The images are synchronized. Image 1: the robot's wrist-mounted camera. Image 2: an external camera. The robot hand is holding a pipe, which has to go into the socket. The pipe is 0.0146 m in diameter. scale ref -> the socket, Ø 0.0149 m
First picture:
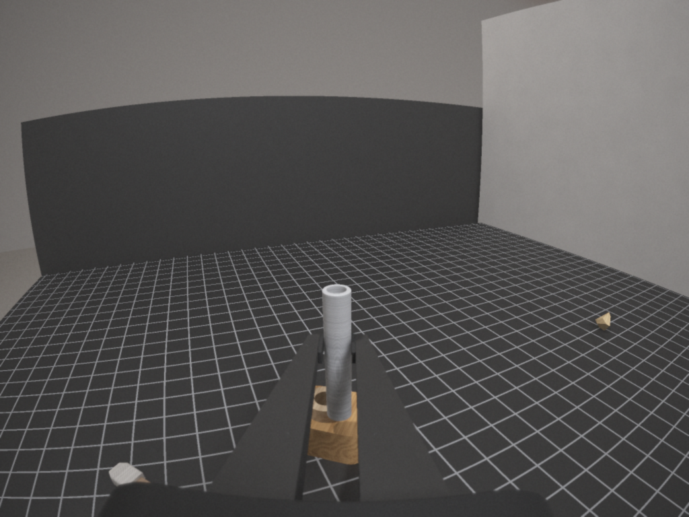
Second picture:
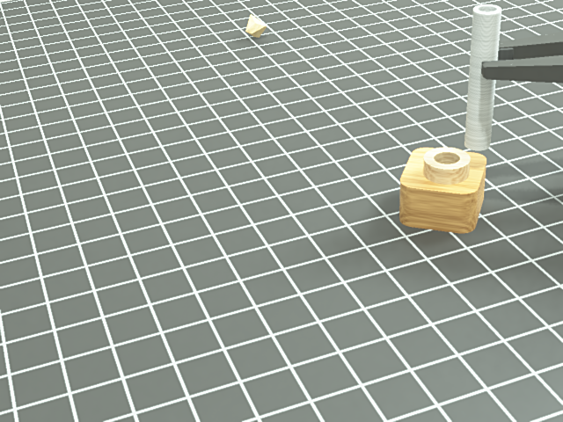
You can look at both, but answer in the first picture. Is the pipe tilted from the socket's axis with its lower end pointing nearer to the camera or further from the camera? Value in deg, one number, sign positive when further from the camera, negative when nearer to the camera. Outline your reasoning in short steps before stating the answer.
If it were straight, the pipe would be seen about 49° from end-on
It's seen about 49° from end-on
Its top leans 49 - 49 = 0°
Answer: 0
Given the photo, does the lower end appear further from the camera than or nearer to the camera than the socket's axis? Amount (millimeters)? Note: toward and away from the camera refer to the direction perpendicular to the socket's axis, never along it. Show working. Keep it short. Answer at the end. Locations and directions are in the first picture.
The first picture: lower end at (339, 413), socket at (325, 398)
The second picture: lower end at (477, 144), socket at (446, 158)
Let g be the gap along the axis, d the offset away from the first picture's camera, and s the offset to the right in the first picture
s ≈ 7.9 mm
In the first picture it looks -9.4 mm out along the axis: 0.78 g + 0.62 d - 0.01 s = -9.4
In the second picture it looks 16.8 mm across the axis (right is positive): -0.98 d - 0.21 s = 16.8
Solving: g = 3.0 mm, d = -18.8 mm
Answer: 18.8 mm nearer
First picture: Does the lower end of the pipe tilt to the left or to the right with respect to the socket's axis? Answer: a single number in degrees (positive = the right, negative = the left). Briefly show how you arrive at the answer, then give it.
Lower end at (339, 413)
50 mm back along its center line: (337, 342)
If it were straight, that would be at (337, 342)
The difference has a component of 0.0 px to the right
At about 1.88 px/mm, that's 0.0 / 1.88 = 0.0 mm
Its top leans asin(0.0 / 50) = 0° that way
Answer: 0
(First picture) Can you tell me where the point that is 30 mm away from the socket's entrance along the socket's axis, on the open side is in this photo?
(324, 359)
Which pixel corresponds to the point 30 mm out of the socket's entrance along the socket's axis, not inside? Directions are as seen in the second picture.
(449, 110)
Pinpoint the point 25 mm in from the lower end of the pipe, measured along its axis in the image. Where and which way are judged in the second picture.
(480, 105)
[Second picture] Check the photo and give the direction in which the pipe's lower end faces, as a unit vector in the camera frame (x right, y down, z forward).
[0.06, 0.85, 0.53]
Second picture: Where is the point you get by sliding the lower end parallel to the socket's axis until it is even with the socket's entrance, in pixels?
(477, 149)
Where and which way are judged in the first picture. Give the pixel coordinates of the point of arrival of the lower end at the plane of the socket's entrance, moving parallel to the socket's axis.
(339, 416)
